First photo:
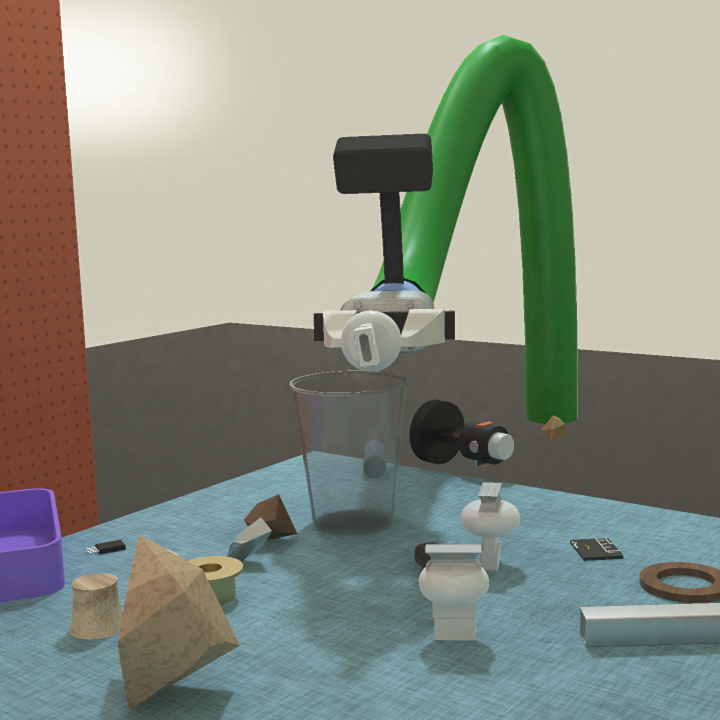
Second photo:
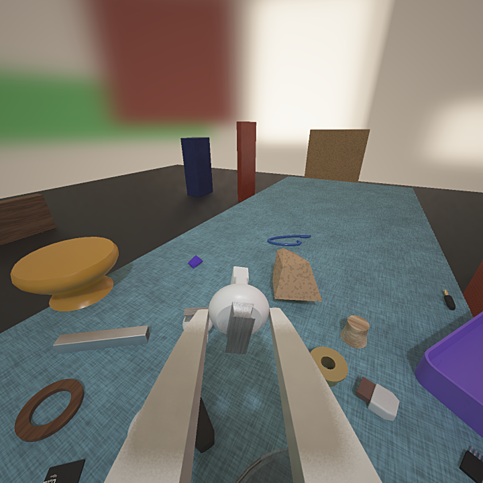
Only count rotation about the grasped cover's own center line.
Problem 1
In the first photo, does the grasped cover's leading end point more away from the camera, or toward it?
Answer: Toward
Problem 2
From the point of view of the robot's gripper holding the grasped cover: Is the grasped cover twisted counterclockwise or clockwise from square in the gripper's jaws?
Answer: Clockwise
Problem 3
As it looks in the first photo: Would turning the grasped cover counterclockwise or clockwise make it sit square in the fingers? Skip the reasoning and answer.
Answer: Clockwise
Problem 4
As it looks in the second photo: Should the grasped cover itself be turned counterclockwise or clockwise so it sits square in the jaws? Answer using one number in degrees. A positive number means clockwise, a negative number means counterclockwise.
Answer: -9
